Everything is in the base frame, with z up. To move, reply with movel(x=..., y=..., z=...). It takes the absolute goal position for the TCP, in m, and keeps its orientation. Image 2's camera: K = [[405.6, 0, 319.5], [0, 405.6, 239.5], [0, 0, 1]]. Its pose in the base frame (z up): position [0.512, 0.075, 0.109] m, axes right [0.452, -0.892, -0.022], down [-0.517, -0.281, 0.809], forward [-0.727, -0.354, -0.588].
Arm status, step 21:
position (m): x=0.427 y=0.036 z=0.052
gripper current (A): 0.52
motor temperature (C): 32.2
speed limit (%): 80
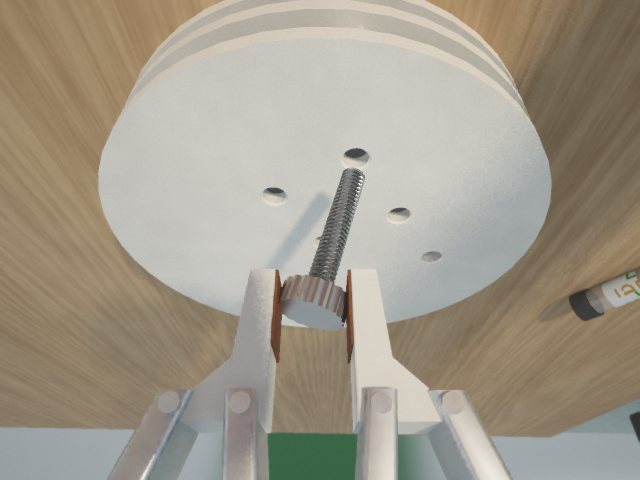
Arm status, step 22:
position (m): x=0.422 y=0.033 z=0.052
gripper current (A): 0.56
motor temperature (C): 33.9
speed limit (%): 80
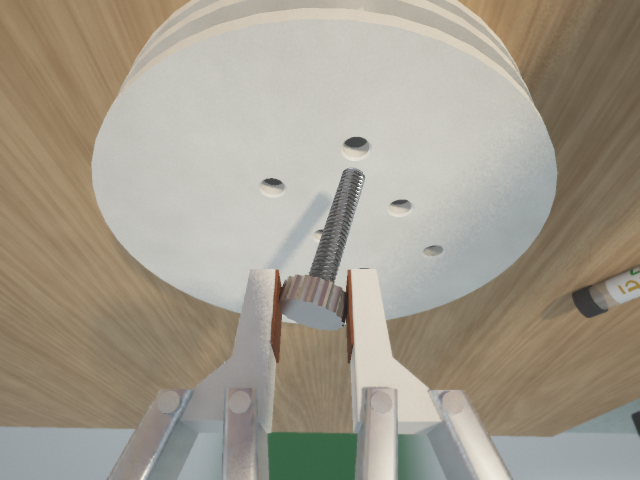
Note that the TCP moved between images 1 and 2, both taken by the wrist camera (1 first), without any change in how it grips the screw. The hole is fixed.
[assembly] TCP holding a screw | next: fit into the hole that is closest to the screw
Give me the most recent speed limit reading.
80%
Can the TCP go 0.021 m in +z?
movel(x=0.422, y=0.033, z=0.073)
